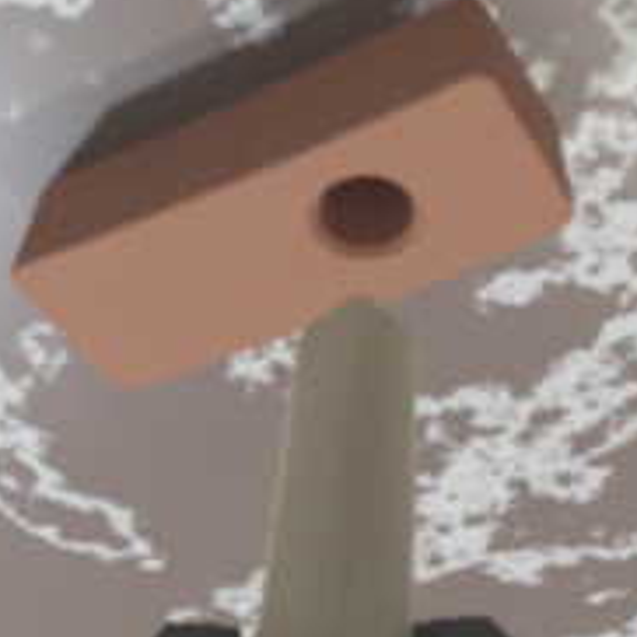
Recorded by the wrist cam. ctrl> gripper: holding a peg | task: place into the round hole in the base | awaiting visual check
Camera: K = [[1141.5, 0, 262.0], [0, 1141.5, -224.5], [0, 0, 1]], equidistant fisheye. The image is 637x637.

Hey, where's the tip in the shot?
[359, 306]
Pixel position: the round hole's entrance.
[365, 217]
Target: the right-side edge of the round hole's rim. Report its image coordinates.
[415, 218]
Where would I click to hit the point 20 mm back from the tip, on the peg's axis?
[349, 444]
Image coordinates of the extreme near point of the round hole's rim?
[366, 180]
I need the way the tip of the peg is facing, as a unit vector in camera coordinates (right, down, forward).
[0.11, -0.26, 0.96]
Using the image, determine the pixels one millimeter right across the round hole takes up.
7.9
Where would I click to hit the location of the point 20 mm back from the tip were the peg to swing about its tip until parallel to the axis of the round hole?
[353, 454]
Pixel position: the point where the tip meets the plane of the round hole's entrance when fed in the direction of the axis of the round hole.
[363, 160]
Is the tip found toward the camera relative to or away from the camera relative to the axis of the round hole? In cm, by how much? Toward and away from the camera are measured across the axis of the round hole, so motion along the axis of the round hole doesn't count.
toward, 0.9 cm
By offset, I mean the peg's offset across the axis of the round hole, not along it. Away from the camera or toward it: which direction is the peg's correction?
Away from the camera.
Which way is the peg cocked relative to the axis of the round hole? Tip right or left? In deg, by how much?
right, 1°
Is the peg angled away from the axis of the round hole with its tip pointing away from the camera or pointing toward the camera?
away
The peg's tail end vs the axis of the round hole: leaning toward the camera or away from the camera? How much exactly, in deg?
toward, 4°
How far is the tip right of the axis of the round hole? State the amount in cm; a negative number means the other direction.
0.0
